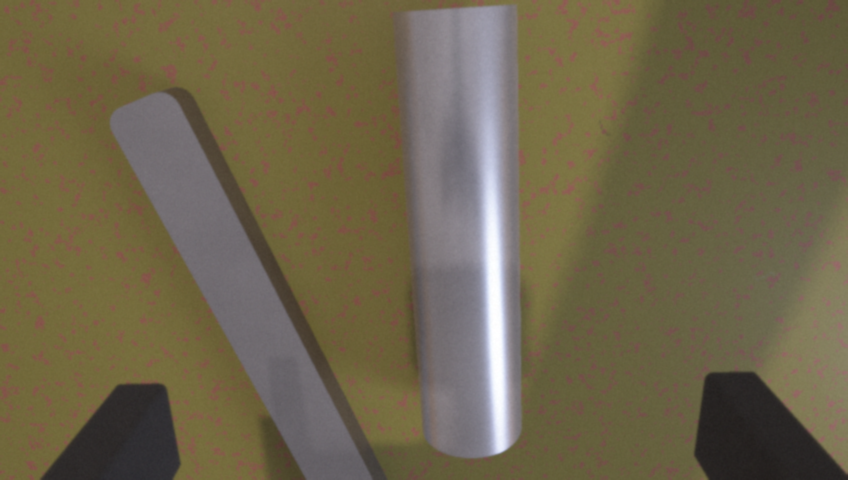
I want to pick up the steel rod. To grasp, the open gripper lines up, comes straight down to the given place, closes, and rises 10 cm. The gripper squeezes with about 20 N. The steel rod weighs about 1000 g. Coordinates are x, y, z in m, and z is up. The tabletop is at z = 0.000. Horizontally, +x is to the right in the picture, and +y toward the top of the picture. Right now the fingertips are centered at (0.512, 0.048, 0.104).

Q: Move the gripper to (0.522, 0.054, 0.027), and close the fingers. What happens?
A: It slips out of the fingers as they lift.

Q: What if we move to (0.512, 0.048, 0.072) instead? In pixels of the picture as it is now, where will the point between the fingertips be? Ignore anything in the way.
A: (433, 338)

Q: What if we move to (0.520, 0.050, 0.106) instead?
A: (474, 414)

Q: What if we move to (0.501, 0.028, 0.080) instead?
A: (385, 428)
